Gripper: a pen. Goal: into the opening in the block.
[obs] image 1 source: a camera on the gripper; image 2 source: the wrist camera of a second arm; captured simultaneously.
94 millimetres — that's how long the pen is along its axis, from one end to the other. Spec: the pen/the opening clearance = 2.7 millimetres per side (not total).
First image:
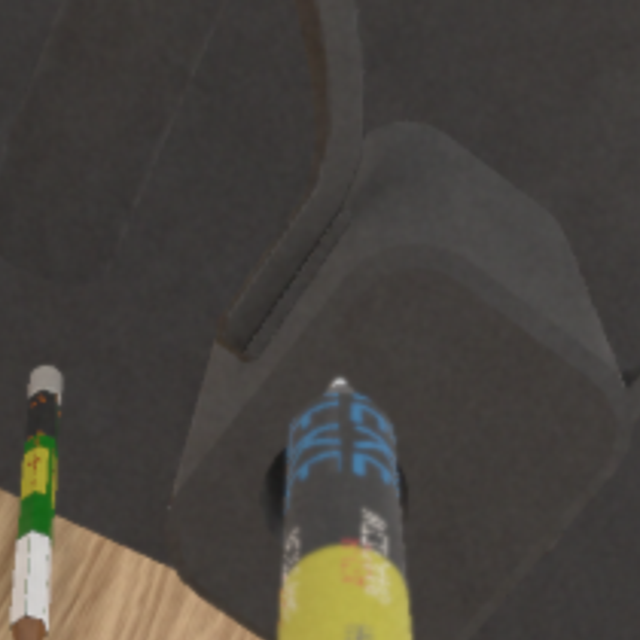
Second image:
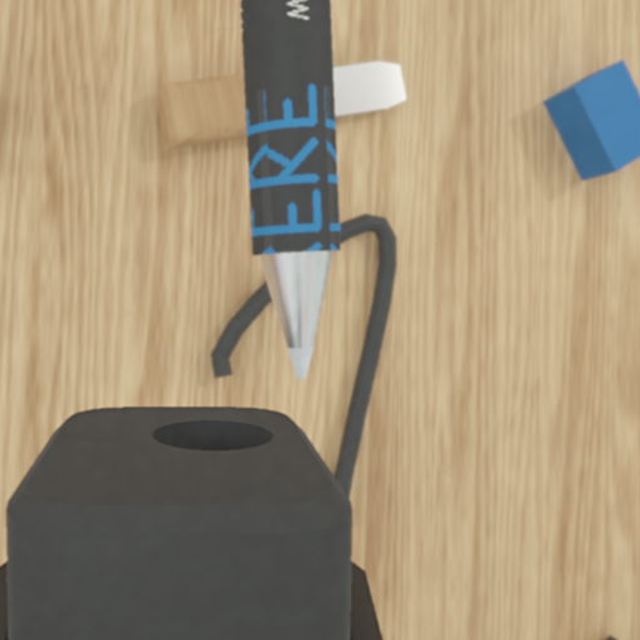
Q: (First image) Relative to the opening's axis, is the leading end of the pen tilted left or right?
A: Left
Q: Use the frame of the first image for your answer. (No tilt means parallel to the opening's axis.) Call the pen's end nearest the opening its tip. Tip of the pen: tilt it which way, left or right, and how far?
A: 1.7° to the right
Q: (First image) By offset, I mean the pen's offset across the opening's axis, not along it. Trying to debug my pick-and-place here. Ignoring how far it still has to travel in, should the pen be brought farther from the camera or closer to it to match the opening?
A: Farther
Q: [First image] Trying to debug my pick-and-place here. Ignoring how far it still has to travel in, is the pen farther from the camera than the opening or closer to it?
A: Closer
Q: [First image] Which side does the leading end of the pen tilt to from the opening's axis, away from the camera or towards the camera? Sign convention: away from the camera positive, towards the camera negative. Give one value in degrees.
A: -3.1
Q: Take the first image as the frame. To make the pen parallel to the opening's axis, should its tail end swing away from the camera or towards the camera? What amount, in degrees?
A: Towards, 3.1°
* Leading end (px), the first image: (340, 383)
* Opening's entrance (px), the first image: (334, 499)
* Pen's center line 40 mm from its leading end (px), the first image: (344, 612)
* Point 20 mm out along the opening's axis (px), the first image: (329, 592)
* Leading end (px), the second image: (301, 377)
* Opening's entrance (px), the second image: (212, 434)
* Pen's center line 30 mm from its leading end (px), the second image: (287, 65)
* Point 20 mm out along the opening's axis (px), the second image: (213, 259)
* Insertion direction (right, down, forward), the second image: [0.00, 1.00, 0.10]
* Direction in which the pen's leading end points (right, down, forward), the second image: [0.05, 1.00, 0.07]
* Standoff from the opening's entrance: 8.7 mm
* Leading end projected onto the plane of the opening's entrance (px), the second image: (300, 464)
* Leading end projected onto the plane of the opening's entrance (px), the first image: (342, 352)
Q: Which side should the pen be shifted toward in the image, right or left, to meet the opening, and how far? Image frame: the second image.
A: Left, 9.3 mm
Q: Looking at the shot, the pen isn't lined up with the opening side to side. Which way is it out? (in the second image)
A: Right
